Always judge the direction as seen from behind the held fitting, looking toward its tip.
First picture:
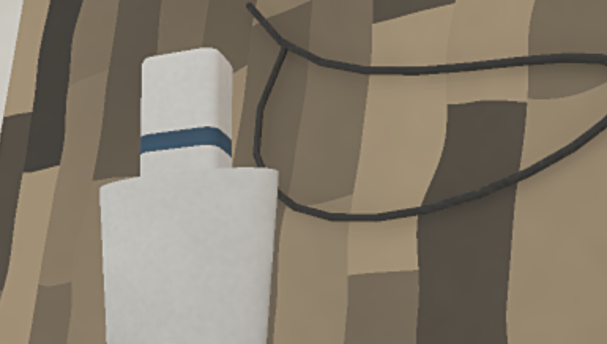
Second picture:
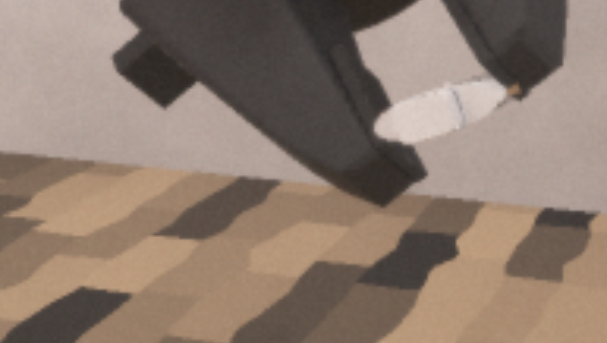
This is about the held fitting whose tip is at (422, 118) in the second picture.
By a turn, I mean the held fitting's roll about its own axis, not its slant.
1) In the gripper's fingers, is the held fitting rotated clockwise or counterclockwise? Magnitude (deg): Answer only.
Counterclockwise, 23°
